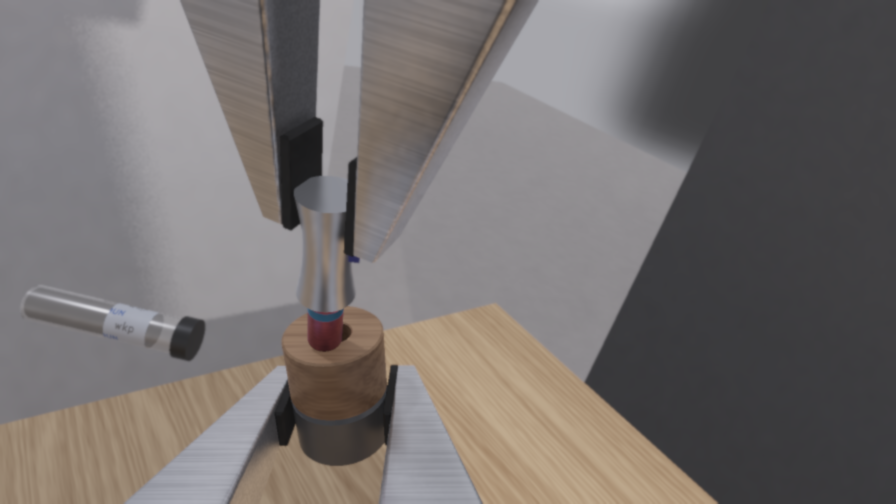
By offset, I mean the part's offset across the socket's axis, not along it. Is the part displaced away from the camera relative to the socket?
No
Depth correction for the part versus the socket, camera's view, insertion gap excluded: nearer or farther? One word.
farther
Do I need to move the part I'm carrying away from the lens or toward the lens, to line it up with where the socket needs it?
I need to move it away from the lens.
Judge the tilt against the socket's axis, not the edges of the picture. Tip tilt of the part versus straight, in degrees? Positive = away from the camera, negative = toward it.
+12.5°
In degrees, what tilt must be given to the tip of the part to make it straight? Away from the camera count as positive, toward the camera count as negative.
-12.5°
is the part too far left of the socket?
yes
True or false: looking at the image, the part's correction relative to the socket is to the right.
True
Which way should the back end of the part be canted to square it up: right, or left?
It should be canted left.
